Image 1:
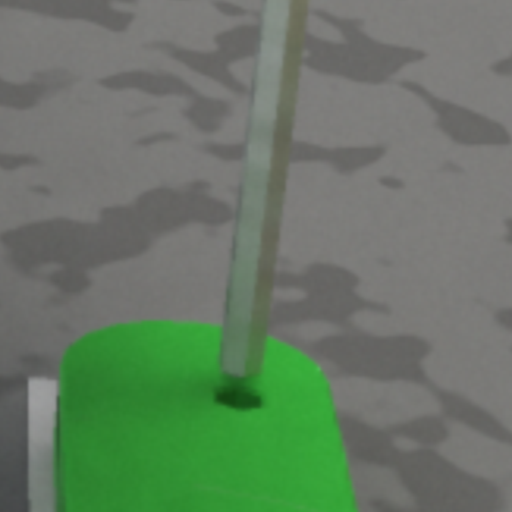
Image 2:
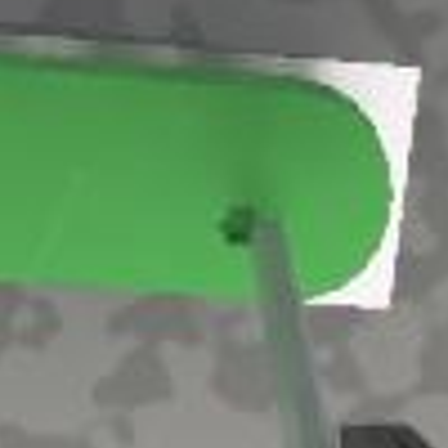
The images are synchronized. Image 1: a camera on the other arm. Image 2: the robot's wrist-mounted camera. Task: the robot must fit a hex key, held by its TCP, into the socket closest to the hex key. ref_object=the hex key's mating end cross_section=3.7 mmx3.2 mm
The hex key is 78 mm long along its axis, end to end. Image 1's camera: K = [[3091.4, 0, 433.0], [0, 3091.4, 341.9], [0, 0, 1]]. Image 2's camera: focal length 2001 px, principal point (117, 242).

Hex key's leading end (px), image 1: (239, 370)
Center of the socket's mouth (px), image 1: (239, 397)
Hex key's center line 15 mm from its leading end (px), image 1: (261, 193)
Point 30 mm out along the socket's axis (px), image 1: (284, 34)
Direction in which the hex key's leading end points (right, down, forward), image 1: [-0.14, 0.91, 0.39]
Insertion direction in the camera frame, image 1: [-0.14, 0.91, 0.39]
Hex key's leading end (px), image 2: (267, 233)
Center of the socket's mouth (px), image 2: (240, 227)
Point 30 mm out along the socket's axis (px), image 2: (257, 332)
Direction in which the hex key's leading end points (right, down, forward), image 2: [0.01, -0.30, 0.95]
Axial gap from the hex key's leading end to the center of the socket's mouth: 1.2 mm
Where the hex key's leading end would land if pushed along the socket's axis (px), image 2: (266, 230)
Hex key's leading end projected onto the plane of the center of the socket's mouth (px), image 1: (238, 383)

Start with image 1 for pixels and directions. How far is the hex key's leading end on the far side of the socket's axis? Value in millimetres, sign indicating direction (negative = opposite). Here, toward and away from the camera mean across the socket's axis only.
2.6

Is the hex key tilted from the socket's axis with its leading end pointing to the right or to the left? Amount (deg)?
0°

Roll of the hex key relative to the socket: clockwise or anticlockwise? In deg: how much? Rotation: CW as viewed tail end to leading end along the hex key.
Unclear from this view: probably between 19° clockwise and 9° anticlockwise. A closer look or another angle would help.

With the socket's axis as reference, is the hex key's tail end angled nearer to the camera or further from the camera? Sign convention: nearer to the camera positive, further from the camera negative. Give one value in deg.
0

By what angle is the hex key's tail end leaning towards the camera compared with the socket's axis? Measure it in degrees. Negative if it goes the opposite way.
0
